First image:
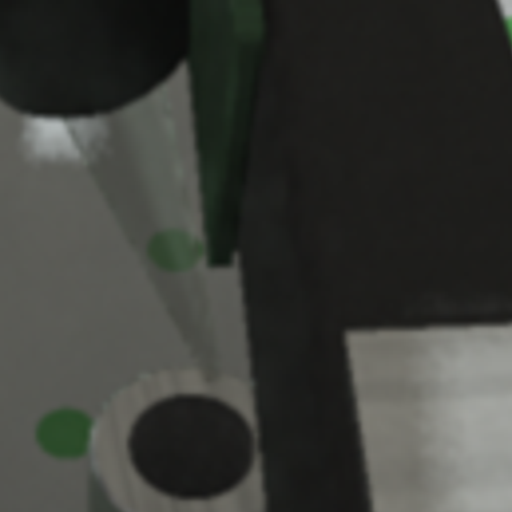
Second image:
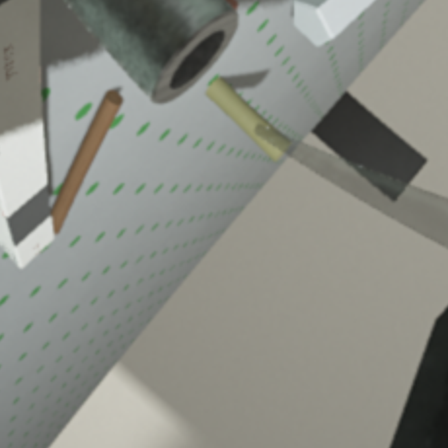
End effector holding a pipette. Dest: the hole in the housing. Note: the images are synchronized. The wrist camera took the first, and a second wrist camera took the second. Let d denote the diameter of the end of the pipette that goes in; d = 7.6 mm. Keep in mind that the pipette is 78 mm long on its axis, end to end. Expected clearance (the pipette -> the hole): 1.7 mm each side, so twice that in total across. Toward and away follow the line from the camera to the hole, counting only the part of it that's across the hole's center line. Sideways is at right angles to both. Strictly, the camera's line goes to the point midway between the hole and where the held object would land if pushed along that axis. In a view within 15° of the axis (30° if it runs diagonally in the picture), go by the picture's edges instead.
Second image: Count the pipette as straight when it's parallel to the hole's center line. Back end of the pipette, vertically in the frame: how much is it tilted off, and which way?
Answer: 14.2°, up
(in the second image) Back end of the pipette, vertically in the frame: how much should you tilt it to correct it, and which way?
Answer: 14.2°, down
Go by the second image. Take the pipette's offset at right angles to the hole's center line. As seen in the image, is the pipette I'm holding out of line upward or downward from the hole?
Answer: downward
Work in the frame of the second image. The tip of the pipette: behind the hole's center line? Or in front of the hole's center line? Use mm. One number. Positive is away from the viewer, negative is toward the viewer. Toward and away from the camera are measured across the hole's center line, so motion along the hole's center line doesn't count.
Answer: -0.5
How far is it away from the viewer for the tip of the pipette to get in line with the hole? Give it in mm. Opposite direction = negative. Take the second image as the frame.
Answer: 0.5
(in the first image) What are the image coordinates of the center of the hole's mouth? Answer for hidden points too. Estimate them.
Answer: (192, 445)
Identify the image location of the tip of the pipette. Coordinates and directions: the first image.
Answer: (213, 374)
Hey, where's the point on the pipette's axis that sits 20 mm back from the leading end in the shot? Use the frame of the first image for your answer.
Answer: (155, 217)
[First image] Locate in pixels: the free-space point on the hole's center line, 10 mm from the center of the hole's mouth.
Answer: (201, 381)
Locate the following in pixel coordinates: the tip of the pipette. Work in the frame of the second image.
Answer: (256, 128)
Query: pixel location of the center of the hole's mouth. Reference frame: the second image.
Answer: (197, 59)
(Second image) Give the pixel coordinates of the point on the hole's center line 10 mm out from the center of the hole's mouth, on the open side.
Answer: (249, 111)
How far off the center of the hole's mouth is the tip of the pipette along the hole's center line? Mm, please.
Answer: 12.2 mm
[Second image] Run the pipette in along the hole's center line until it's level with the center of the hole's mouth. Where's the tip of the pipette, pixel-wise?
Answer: (192, 64)
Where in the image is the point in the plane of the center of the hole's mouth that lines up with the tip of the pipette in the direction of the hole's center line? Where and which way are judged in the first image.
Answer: (201, 454)
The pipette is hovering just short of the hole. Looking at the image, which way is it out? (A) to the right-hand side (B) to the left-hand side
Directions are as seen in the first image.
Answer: A
